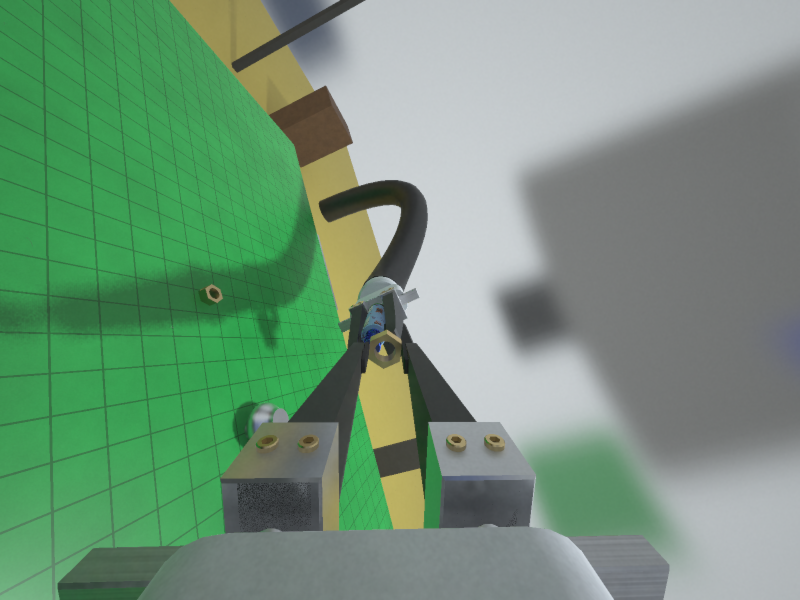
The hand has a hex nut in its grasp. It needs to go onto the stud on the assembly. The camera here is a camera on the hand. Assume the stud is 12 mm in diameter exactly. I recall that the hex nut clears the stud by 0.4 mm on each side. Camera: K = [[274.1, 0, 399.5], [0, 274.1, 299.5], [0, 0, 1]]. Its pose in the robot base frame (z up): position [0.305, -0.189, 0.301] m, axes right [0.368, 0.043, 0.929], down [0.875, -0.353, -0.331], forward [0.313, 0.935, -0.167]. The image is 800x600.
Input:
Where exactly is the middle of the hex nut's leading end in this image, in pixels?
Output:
[385, 346]

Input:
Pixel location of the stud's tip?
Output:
[371, 347]

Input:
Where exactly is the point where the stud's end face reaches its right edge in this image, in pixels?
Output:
[380, 348]

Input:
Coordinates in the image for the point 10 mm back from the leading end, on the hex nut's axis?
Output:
[385, 351]

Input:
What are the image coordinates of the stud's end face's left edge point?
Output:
[362, 346]

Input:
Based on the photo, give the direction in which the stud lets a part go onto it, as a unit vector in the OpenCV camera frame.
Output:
[-0.05, -0.15, 0.99]

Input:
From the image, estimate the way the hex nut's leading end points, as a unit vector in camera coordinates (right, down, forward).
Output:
[-0.05, -0.15, 0.99]

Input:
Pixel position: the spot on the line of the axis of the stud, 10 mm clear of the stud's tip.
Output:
[370, 353]

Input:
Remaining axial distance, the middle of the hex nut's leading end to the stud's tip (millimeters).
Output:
0.9 mm

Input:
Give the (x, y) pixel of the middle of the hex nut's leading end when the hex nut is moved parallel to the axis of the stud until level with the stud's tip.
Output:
[385, 345]

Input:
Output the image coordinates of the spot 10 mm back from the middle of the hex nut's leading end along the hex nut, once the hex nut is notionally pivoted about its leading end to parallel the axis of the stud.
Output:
[385, 351]

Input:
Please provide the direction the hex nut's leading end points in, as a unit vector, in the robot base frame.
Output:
[0.16, 0.97, -0.16]

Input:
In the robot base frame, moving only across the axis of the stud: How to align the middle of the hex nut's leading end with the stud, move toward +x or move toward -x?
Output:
-x

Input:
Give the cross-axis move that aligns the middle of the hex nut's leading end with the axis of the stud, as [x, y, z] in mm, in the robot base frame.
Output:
[-2.2, -1.0, -8.5]

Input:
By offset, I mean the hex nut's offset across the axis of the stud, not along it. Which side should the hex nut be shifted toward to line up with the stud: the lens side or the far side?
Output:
the far side

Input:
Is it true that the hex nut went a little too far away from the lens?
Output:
No
